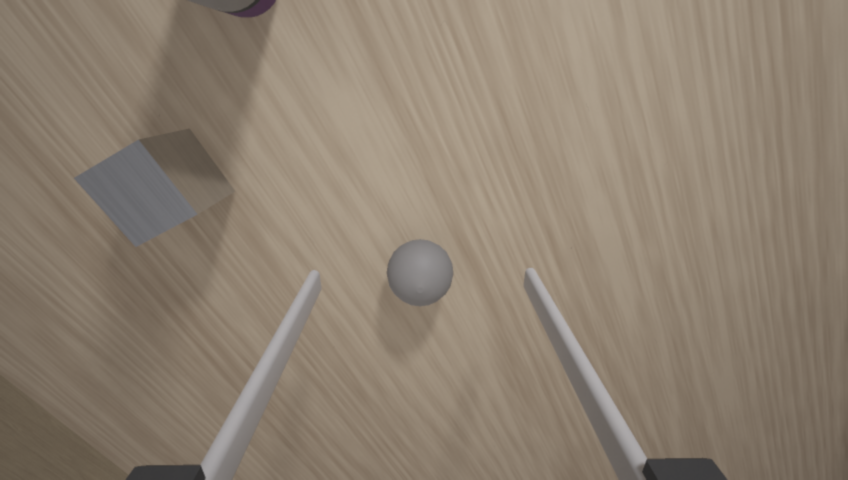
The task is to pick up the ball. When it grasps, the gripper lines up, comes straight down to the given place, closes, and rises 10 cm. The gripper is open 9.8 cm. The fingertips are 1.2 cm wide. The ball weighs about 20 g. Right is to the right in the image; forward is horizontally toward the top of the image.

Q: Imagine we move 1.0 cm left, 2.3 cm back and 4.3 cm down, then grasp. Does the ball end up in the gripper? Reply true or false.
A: true

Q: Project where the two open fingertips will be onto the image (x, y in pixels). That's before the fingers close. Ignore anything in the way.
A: [325, 277] and [484, 275]

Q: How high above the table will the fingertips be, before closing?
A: 1.5 cm
